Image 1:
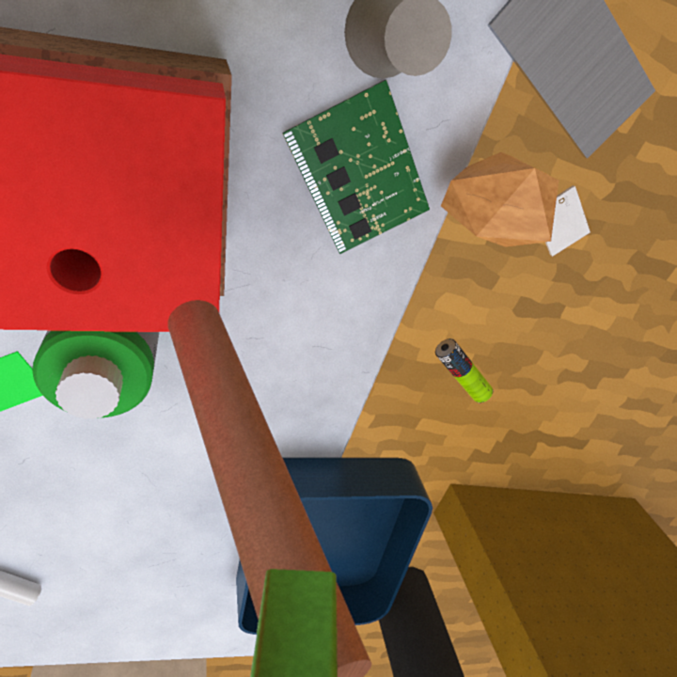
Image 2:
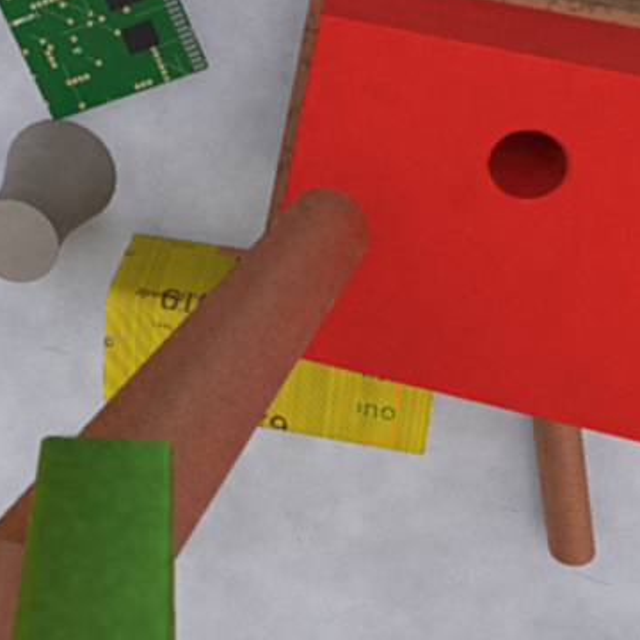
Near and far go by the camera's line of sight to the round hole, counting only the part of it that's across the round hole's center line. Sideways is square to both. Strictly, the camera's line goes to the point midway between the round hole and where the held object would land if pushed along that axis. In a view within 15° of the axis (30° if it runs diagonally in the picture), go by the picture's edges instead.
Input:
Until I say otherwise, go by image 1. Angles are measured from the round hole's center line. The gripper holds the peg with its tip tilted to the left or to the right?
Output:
The tip is tilted to the left.

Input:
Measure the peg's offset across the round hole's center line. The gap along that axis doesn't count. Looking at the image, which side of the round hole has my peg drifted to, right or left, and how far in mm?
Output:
Right, 32.8 mm

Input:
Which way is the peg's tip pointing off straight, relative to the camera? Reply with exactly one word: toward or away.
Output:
toward

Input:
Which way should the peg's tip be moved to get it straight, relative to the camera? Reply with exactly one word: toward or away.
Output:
away

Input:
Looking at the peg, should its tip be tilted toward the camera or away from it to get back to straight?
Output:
away
